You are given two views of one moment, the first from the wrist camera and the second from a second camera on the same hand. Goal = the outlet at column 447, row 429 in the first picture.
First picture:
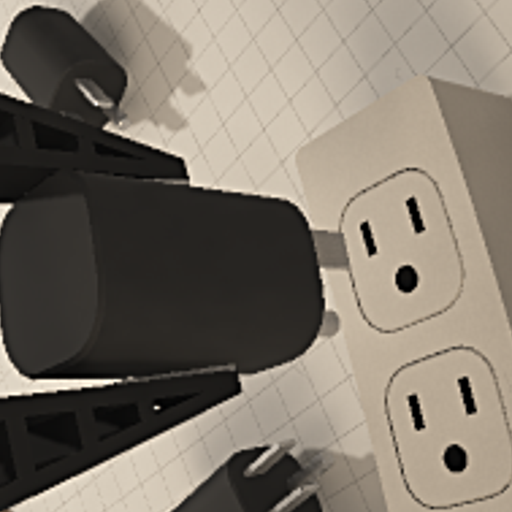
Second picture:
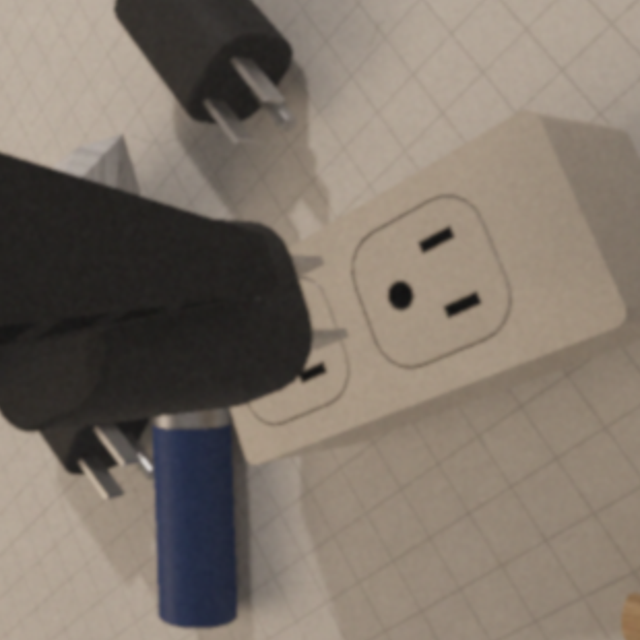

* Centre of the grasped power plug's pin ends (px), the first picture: [325, 291]
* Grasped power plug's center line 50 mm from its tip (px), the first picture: [85, 278]
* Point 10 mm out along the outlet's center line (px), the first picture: [418, 437]
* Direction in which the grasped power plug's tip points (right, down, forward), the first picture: [0.81, 0.07, 0.58]
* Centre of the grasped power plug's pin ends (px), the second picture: [298, 313]
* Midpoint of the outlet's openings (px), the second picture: [284, 351]
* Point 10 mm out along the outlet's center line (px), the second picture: [252, 355]
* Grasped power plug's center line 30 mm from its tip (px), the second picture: [176, 316]
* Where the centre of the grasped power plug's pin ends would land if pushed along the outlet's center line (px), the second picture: [394, 308]
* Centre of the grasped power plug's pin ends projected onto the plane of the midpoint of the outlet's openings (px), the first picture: [416, 287]
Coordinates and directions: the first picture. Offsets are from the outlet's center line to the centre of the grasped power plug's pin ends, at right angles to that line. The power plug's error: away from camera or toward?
Away from the camera.
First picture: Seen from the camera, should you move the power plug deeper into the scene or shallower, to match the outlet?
Shallower
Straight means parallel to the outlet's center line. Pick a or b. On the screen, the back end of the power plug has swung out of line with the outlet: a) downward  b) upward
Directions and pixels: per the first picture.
b
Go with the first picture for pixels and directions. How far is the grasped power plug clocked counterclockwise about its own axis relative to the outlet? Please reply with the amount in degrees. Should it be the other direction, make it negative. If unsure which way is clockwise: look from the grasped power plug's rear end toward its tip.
-2
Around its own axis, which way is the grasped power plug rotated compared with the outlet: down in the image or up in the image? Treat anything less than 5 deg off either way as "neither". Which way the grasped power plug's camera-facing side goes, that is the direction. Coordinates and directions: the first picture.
neither
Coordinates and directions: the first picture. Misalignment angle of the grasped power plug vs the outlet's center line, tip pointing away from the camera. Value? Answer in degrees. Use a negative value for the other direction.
-1
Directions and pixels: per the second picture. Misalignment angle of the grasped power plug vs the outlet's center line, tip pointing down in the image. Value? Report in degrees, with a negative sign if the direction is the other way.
1
